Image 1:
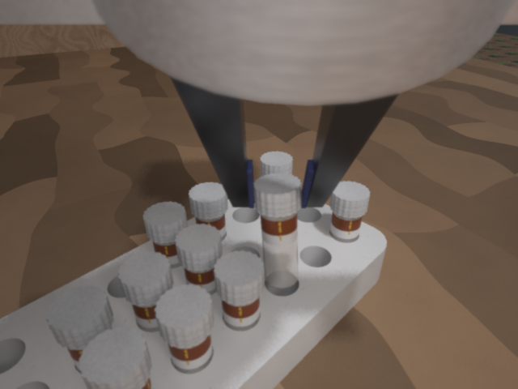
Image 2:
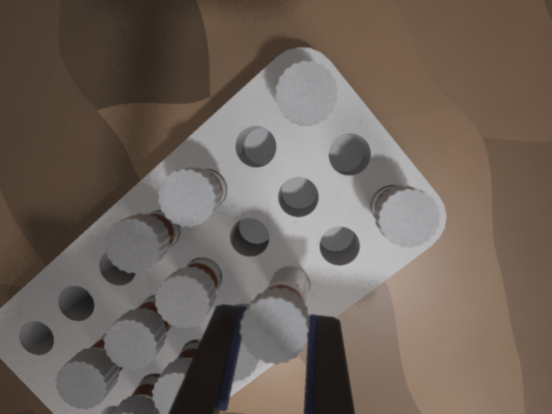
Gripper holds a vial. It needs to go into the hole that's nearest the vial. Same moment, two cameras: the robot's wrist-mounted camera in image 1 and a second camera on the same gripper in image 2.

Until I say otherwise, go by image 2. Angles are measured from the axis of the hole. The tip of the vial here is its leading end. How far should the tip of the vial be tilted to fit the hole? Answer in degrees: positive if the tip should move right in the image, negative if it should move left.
-4°
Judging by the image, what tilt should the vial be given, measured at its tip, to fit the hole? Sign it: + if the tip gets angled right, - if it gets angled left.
-4°
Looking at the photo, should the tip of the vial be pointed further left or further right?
It should be pointed further left.
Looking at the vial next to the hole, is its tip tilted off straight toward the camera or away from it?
Its tip is tilted off away from the camera.
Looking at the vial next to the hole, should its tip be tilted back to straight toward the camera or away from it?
Its tip should be tilted back toward the camera.
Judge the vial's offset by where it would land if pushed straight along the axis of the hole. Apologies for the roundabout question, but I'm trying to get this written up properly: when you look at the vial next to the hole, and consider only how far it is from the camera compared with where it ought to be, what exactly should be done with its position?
Move it farther from the camera
